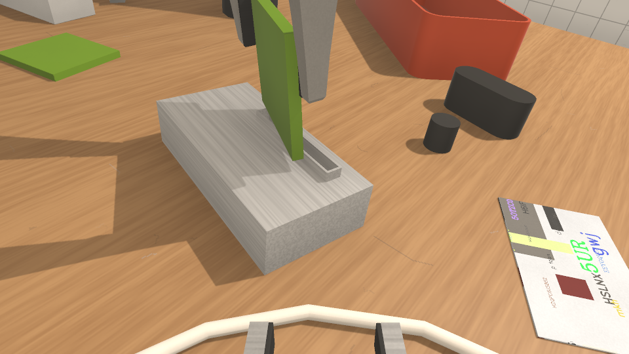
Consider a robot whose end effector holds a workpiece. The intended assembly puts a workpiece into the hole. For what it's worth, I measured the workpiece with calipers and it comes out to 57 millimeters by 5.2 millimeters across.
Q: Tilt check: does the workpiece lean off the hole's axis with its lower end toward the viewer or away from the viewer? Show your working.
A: If it were straight, the workpiece would be seen about 59° from end-on
It's seen about 57° from end-on
Its top leans 59 - 57 = 2° toward the viewer, so its lower end points away from the viewer
Answer: away
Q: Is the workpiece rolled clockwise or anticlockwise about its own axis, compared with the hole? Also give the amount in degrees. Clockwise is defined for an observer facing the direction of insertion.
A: clockwise, 18 deg
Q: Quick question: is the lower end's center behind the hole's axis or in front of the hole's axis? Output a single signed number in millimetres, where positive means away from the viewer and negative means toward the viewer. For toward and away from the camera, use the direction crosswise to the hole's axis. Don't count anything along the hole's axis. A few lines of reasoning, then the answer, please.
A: Lower end at (280, 127), hole at (295, 136)
Gap along the axis ≈ 0.8 mm
Pushed straight in, it lands at (280, 128)
Its miss has a component of 7.0 px away from the viewer
Scale that way ≈ 1.09 px/mm
Offset = 7.0 / 1.09 = 6.4 mm
Answer: 6.4
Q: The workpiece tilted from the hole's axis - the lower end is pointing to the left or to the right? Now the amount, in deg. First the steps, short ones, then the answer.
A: Lower end at (280, 127)
50 mm back along its center line: (272, 24)
If it were straight, that would be at (287, 24)
The difference has a component of 14.9 px to the left
At about 2.42 px/mm, that's 14.9 / 2.42 = 6.2 mm
Its top leans asin(6.2 / 50) = 7° that way, so its lower end points to the right
Answer: right, 7 deg
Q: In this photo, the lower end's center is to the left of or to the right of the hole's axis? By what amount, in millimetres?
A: left, 7.5 mm
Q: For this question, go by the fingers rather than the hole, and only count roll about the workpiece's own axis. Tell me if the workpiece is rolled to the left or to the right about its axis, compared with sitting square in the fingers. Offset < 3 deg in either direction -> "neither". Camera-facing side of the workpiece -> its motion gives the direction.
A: left
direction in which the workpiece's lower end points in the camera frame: [0.02, 0.77, 0.64]
